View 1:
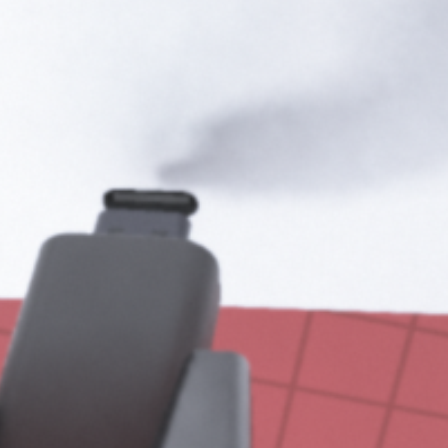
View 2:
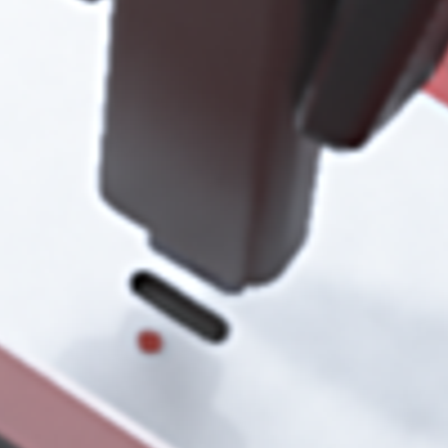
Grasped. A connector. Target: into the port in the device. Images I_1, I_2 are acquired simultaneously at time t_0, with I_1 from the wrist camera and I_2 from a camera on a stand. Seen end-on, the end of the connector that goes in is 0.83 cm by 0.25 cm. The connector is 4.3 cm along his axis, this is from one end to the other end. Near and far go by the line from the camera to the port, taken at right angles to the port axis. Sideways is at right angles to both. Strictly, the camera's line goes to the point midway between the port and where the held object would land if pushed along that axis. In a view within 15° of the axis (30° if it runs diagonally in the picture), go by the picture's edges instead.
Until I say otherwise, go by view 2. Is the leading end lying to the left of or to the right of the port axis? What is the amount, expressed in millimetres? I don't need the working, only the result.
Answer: right, 0.4 mm
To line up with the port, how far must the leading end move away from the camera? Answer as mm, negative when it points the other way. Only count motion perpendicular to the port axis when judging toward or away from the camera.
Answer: -0.9
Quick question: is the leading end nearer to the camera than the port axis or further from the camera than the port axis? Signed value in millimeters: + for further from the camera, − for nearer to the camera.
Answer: 0.9
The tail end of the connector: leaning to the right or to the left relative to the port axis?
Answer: left
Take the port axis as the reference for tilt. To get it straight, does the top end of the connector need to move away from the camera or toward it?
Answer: Away
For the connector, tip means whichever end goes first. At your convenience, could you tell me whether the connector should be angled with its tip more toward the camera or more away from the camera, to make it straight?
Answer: Toward
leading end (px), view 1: (144, 220)
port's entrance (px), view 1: (150, 202)
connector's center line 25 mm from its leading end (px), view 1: (95, 416)
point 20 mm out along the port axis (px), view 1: (124, 333)
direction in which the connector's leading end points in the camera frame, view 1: [0.01, -0.73, 0.69]
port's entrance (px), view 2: (179, 306)
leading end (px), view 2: (196, 263)
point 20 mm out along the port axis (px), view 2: (222, 144)
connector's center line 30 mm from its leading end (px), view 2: (222, 23)
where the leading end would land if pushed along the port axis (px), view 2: (186, 298)
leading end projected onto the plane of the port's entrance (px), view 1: (150, 193)
